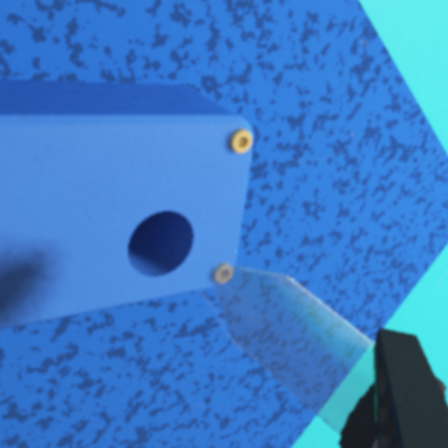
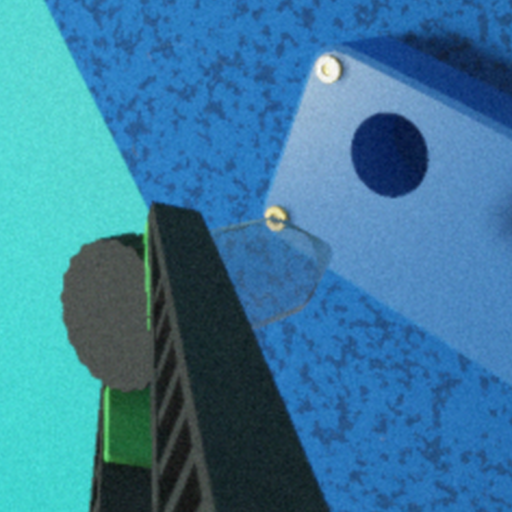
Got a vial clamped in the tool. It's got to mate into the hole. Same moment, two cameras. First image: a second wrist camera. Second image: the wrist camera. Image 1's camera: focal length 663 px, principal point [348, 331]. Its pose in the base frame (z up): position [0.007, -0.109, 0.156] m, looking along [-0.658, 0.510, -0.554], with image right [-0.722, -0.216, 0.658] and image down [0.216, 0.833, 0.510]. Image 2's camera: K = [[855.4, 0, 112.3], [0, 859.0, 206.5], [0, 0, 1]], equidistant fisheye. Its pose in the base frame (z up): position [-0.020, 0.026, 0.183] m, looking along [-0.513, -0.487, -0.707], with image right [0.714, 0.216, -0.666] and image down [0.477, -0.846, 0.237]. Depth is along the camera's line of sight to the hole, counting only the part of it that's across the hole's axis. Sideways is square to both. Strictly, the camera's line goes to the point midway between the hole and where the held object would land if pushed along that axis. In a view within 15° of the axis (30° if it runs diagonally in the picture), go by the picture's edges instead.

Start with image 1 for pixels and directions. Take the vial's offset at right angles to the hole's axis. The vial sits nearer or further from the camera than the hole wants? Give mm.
Nearer, 10.7 mm.
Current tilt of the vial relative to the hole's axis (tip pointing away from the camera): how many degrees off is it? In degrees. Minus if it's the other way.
-7
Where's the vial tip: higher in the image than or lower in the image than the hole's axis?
Higher
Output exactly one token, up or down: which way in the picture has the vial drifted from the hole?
up
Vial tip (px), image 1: [218, 272]
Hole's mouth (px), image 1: [161, 244]
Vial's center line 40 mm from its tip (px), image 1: [356, 388]
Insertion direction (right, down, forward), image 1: [-0.66, -0.51, 0.55]
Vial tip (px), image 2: [322, 252]
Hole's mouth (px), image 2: [389, 155]
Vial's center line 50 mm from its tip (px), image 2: [123, 312]
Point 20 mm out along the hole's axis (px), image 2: [345, 175]
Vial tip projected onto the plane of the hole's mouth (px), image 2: [394, 209]
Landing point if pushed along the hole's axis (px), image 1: [143, 209]
